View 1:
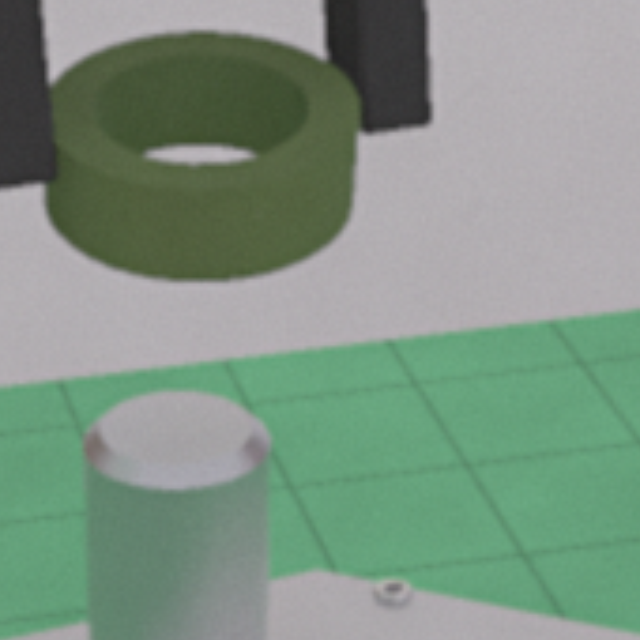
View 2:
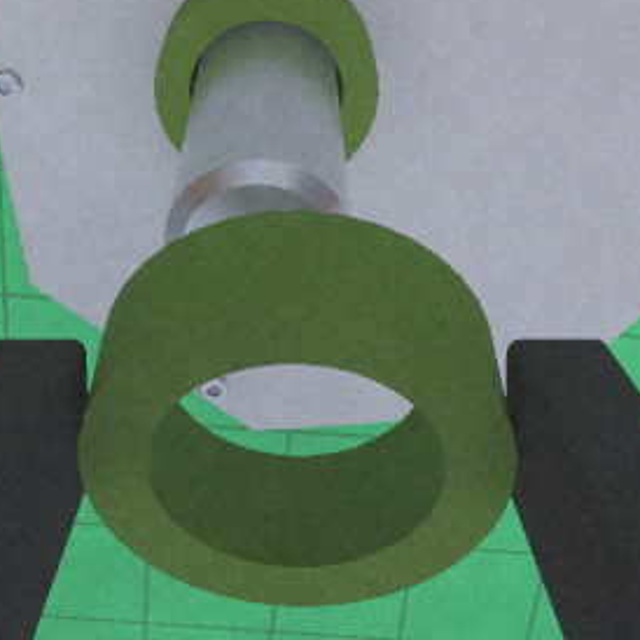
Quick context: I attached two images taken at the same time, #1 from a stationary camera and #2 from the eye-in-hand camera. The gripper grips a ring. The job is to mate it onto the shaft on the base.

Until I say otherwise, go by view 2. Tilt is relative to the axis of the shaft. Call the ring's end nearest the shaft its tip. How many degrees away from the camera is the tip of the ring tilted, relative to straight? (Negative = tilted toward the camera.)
-7°
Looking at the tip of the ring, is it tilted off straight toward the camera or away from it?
Toward
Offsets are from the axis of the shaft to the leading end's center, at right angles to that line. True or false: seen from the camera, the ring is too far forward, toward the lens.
True
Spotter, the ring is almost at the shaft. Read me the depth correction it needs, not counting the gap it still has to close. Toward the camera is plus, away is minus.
-4.7 mm
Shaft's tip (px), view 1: [176, 427]
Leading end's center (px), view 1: [198, 200]
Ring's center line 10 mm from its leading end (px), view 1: [200, 119]
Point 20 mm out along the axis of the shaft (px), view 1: [175, 265]
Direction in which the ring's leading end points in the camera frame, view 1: [0.04, 0.73, 0.68]
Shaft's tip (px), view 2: [258, 253]
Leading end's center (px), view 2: [296, 364]
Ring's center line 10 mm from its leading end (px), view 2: [295, 457]
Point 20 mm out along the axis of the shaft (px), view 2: [252, 368]
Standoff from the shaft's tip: 25.2 mm
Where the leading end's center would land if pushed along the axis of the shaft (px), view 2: [294, 217]
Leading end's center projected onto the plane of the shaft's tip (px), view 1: [198, 403]
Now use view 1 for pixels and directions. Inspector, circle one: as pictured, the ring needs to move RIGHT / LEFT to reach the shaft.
Left
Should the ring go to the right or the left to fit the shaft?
It should go to the left.
